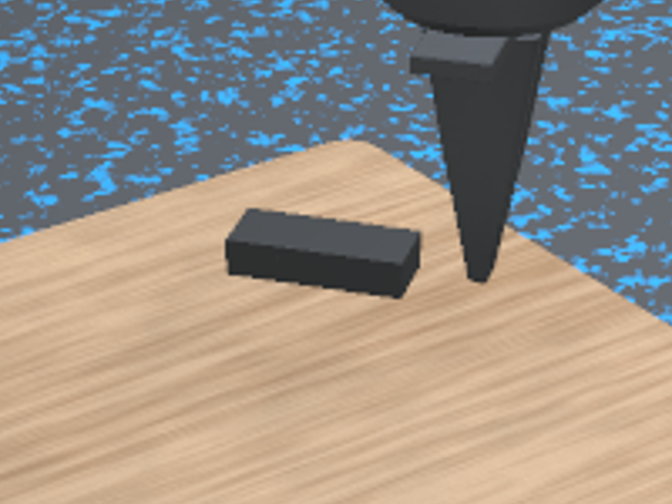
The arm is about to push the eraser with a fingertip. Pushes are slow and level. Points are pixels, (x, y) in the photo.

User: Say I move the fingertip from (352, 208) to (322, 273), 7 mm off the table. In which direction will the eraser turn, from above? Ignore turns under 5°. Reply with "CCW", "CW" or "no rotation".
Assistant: CW
